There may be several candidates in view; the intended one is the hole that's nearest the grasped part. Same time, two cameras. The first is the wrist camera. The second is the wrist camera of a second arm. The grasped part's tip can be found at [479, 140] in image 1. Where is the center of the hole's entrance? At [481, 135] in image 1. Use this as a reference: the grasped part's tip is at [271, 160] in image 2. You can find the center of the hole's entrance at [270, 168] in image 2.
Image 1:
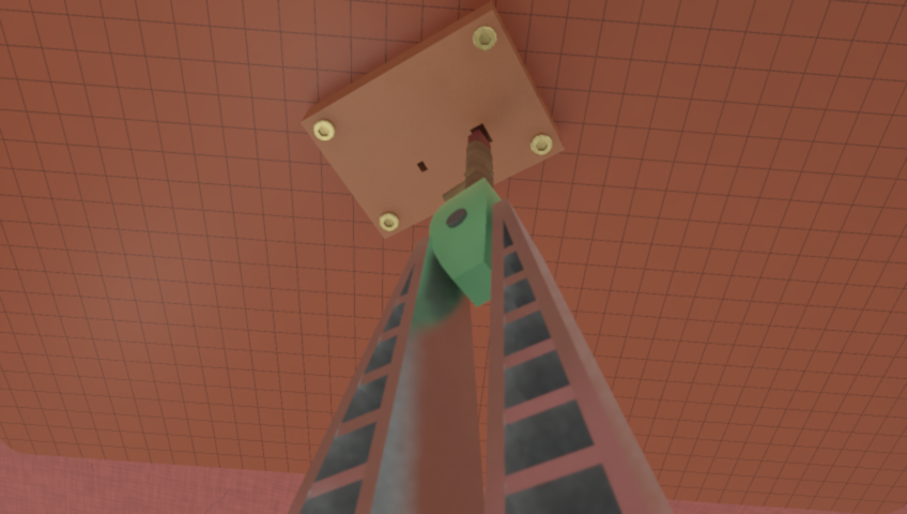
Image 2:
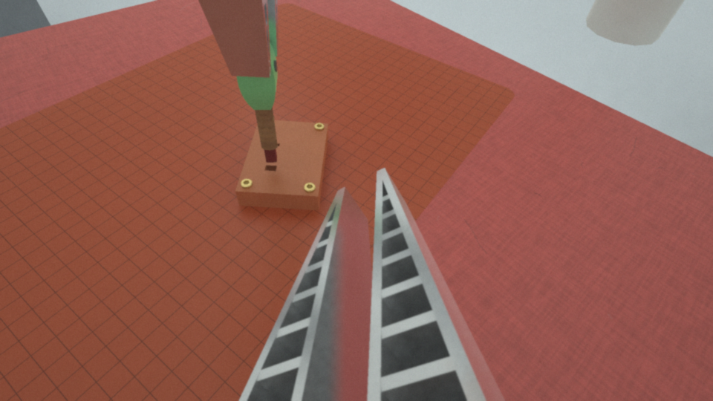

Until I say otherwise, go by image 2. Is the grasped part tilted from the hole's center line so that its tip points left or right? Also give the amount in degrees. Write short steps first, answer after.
Tip at [271, 160]
50 mm back along its center line: [260, 87]
If it were straight, that would be at [259, 87]
The difference has a component of 0.3 px right
At about 2.05 px/mm, that's 0.3 / 2.05 = 0.1 mm
Its tail end leans asin(0.1 / 50) = 0° that way
So: 0 degrees
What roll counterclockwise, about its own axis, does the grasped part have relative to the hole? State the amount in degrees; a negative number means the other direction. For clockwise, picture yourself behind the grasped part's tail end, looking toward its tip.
6
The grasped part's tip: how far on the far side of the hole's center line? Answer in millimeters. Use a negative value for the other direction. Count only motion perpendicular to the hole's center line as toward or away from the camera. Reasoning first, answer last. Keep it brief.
Image 2: tip at [271, 160], hole at [270, 168]
Image 1: tip at [479, 140], hole at [481, 135]
Let g be the gap along the axis, d the offset away from image 2's camera, and s the offset to the right in image 2
s ≈ 1.3 mm
In image 2 it looks 4.5 mm out along the axis: 0.72 g + 0.7 d = 4.5
In image 1 it looks -0.6 mm across the axis (right is positive): -0.71 d - 0.7 s = -0.6
Solving: g = 6.7 mm, d = -0.4 mm
So: -0.4
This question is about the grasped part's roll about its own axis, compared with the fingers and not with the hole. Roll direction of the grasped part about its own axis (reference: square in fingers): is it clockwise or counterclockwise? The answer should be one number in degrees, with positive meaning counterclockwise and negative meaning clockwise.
6
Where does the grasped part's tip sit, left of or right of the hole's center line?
right
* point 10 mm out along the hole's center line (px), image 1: [481, 148]
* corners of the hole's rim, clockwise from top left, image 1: [469, 129], [482, 123], [493, 141], [480, 148]
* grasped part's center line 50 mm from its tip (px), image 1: [479, 221]
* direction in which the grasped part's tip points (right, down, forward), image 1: [0.03, -0.53, 0.85]
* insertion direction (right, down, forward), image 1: [0.03, -0.53, 0.84]
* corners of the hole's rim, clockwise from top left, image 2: [265, 165], [277, 165], [275, 171], [264, 170]
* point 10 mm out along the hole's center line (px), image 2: [268, 156]
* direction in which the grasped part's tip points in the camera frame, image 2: [-0.06, 0.65, 0.76]
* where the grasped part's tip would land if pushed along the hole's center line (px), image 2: [273, 168]
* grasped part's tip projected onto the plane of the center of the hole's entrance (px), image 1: [479, 131]
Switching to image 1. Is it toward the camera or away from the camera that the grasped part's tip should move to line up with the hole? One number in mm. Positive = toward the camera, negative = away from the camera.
-1.3
